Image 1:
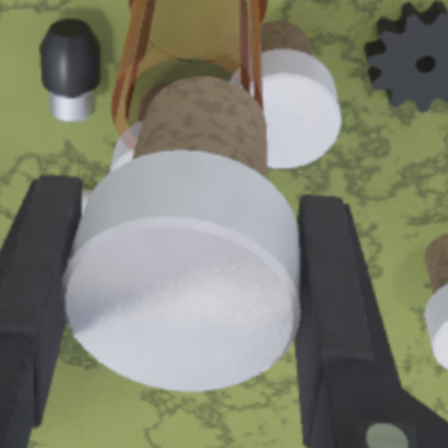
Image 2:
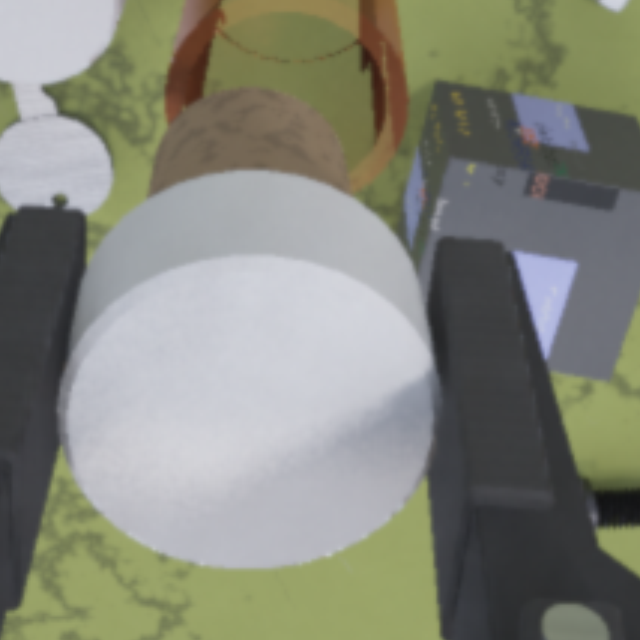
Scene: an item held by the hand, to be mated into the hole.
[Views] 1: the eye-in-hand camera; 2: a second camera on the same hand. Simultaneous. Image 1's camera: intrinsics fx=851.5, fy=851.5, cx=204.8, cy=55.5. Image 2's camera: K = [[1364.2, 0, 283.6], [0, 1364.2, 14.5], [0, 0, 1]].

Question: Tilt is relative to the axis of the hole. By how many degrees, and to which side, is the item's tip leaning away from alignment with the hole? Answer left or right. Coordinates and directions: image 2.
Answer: 3 degrees, left
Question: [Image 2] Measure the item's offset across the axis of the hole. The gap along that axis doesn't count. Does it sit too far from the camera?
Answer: Yes.
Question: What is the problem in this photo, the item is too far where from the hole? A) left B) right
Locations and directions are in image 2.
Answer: A
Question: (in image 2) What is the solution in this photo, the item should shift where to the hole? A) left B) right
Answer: B
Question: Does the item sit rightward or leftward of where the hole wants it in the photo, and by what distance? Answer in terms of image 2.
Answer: Leftward, 3.8 mm
